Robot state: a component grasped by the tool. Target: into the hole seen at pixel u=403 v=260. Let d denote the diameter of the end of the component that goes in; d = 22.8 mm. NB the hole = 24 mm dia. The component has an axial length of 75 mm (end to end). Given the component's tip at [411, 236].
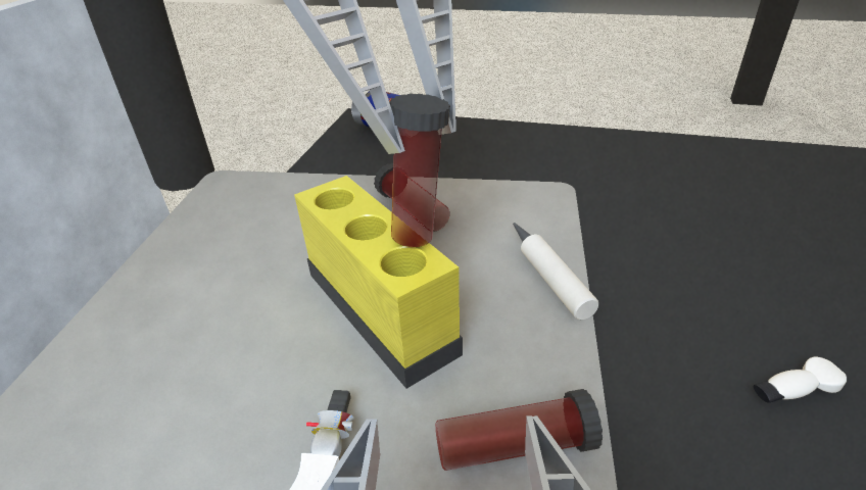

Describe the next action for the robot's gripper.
Tilt the component's top 7 degrees to the left and 3 degrees nearer to the camera, pivoting on its tip. Shift the component 5.5 mm to the left and 17.7 mm nearer to the camera. Then guide it straight in.
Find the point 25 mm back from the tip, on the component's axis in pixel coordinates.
[414, 196]
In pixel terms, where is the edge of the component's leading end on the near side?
[412, 247]
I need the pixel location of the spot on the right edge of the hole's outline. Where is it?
[426, 258]
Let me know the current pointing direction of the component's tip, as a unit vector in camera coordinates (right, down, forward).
[-0.07, 0.83, 0.56]
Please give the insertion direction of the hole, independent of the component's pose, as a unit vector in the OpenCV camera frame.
[0.04, 0.79, 0.61]
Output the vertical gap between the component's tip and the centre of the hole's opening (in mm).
2.2 mm
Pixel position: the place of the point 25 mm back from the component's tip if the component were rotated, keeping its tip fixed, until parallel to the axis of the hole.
[408, 198]
